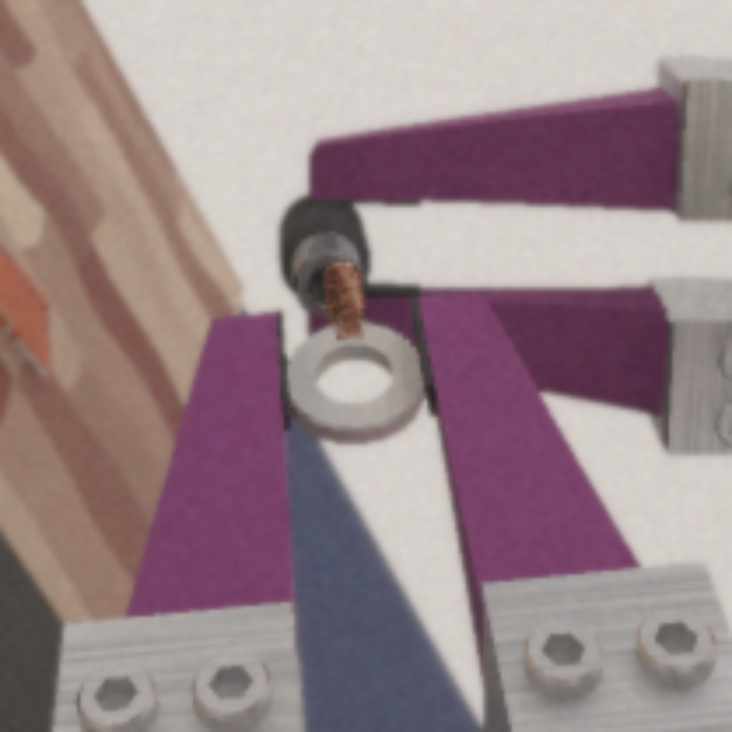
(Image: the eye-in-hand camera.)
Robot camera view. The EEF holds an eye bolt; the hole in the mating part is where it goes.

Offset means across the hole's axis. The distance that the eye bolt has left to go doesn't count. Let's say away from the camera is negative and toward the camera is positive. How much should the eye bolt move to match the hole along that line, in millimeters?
-2 mm
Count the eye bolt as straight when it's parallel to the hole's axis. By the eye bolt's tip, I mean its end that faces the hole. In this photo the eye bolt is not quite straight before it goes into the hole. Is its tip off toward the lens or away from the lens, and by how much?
Toward the lens, 27°
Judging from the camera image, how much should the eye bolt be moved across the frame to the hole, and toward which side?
2 mm toward the left
